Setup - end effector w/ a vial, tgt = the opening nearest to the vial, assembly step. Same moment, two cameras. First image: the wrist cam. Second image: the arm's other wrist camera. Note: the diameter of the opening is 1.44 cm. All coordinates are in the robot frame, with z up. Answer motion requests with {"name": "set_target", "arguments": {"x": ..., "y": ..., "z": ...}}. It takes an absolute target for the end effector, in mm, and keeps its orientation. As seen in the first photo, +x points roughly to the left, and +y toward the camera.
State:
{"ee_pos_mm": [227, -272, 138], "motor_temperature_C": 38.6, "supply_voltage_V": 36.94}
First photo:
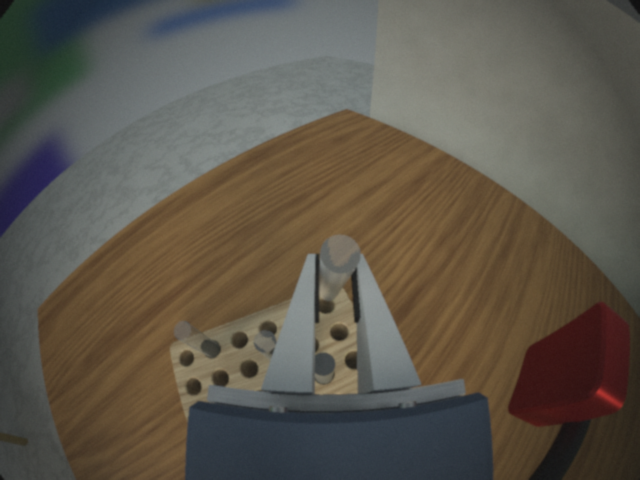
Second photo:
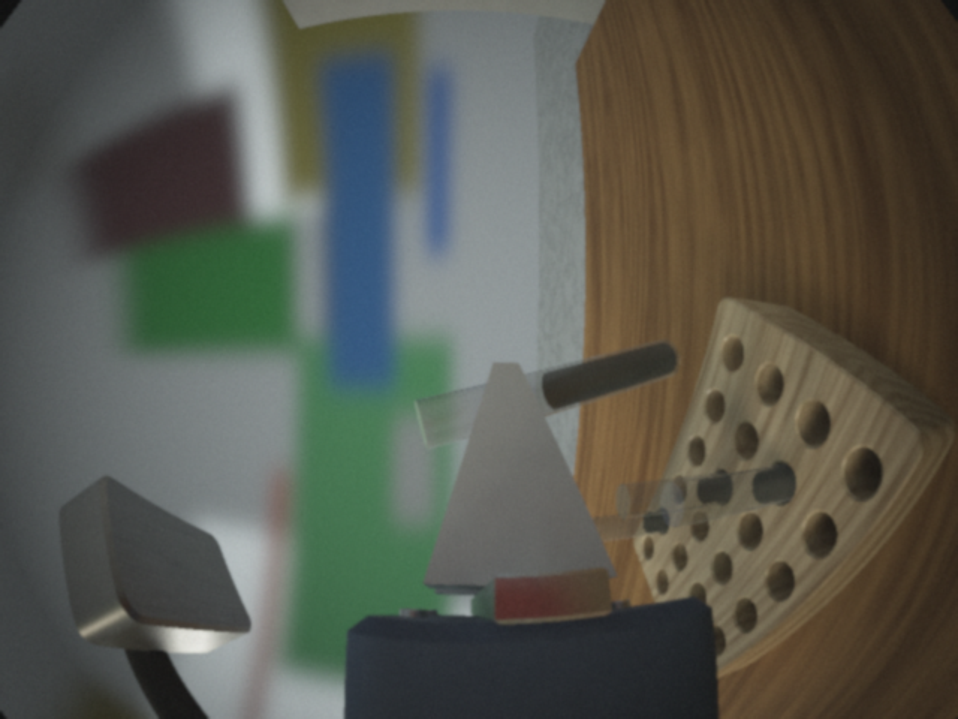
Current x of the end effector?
227
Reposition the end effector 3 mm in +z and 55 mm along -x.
{"name": "set_target", "arguments": {"x": 172, "y": -272, "z": 141}}
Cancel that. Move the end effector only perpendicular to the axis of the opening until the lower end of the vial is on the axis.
{"name": "set_target", "arguments": {"x": 229, "y": -277, "z": 138}}
